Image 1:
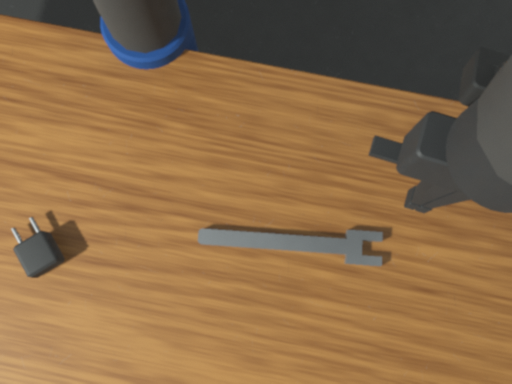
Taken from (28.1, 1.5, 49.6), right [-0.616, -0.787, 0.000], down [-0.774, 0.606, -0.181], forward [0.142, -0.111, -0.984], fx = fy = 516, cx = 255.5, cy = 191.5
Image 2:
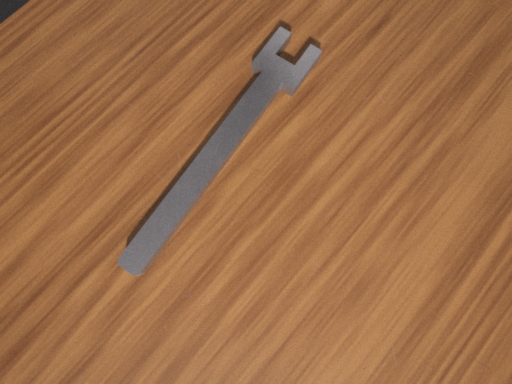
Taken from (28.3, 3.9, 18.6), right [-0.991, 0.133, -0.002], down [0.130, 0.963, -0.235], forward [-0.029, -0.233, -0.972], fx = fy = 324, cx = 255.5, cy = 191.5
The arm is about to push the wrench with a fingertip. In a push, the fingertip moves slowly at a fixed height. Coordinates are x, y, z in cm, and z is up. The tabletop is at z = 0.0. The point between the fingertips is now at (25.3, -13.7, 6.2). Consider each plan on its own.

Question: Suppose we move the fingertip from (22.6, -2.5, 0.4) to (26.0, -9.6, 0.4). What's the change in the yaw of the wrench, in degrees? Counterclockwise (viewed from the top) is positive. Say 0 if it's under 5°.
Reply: 23

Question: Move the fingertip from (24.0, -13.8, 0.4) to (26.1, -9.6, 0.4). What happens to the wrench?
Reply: It slides along with almost no turn.

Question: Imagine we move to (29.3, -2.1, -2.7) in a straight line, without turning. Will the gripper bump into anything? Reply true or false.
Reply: true

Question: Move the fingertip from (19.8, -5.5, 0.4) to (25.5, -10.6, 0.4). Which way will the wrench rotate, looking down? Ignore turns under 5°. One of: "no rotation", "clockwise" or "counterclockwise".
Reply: counterclockwise

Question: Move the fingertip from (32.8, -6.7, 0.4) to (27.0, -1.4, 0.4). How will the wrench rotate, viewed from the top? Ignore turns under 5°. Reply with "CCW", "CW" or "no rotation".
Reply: CCW

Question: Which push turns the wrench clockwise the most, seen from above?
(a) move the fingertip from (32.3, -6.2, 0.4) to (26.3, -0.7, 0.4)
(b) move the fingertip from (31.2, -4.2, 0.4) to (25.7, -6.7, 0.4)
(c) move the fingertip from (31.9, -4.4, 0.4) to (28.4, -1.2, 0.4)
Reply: (b)

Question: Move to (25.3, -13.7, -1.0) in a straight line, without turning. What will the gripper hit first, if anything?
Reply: The table
